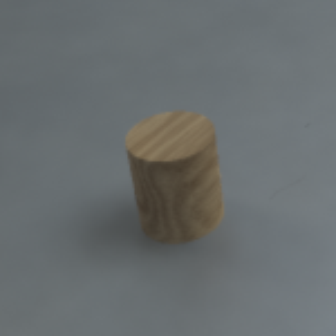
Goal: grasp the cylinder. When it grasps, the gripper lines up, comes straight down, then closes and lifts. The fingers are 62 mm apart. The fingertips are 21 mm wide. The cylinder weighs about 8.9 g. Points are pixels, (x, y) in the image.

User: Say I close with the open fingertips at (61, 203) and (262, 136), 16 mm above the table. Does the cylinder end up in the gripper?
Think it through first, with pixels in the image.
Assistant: Way in: clear.
The fingers overlap it by 14 mm from their tips.
Width at the pads: 24 mm
Once gripped, the pads press on it head-on.
Weight: about 8.9 g
Center of mass: (176, 176), 4 mm horizontally from the middle of where it's gripped
The pads can hold that.
Answer: Yes.
